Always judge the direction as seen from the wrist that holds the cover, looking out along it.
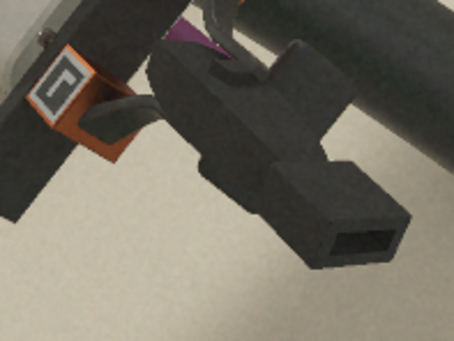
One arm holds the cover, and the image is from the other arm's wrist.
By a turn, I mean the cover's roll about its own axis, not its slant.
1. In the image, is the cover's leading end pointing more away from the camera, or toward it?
Toward
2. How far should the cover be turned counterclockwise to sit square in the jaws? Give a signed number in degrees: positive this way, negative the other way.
26.8
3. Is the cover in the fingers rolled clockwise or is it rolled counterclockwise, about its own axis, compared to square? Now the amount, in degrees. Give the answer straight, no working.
Clockwise, 26.8 deg
